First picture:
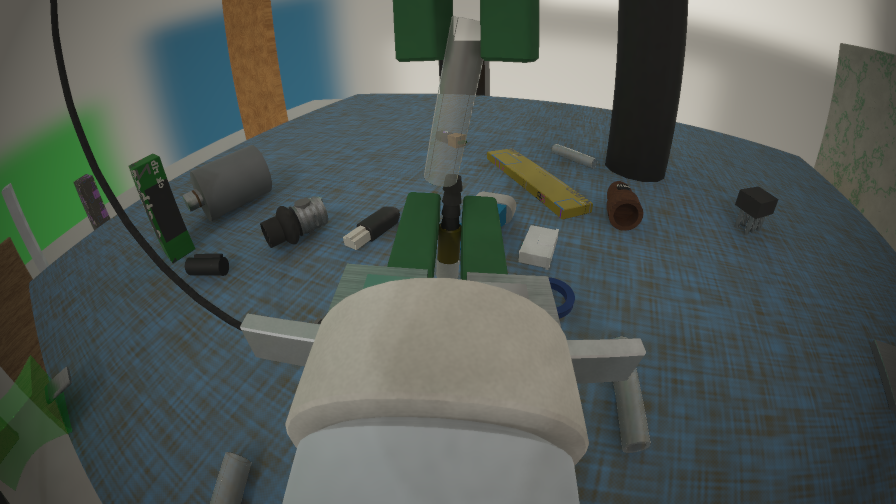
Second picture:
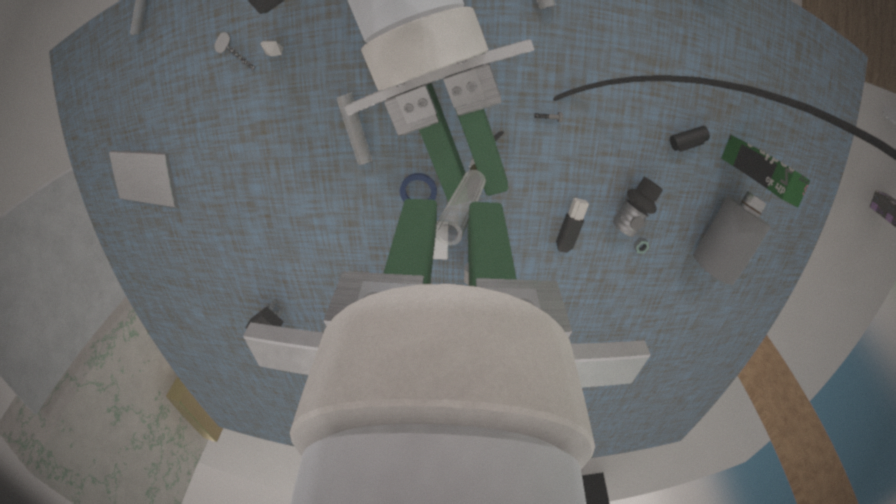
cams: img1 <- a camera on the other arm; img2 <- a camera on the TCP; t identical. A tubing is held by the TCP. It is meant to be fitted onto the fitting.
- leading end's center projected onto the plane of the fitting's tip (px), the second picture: (475, 177)
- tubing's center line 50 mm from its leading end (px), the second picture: (450, 227)
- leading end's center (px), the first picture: (440, 178)
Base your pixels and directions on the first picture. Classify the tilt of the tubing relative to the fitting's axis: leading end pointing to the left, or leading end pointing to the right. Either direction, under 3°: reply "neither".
left
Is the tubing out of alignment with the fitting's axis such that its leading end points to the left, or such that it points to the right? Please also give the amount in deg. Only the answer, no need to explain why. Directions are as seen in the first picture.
left, 7°
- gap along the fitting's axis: 3.6 mm
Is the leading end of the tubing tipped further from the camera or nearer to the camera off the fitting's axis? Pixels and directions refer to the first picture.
further
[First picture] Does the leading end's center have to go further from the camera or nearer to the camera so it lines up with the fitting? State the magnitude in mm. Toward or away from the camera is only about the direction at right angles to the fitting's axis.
further, 10.5 mm
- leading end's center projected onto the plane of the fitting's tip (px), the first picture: (439, 188)
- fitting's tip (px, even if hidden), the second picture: (473, 196)
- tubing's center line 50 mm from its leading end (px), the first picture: (469, 32)
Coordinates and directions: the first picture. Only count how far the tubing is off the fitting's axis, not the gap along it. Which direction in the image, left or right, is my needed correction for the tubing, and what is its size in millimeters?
Right, 4.7 mm
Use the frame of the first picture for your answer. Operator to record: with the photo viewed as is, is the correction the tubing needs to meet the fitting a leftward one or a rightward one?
Rightward
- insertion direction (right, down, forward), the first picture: [-0.05, 0.83, 0.55]
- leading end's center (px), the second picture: (474, 179)
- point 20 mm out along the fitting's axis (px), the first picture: (456, 125)
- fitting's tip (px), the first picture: (453, 176)
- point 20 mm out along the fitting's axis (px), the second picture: (471, 214)
